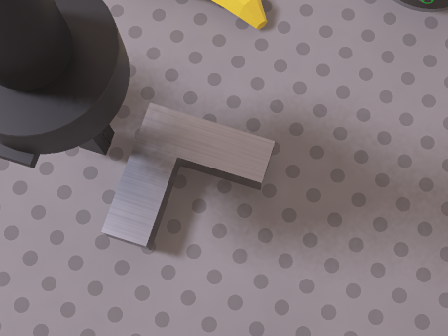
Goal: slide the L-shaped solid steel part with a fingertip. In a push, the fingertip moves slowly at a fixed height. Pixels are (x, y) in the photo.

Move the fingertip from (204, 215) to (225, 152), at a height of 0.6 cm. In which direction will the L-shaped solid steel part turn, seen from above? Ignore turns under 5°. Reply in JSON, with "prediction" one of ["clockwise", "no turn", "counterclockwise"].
{"prediction": "counterclockwise"}
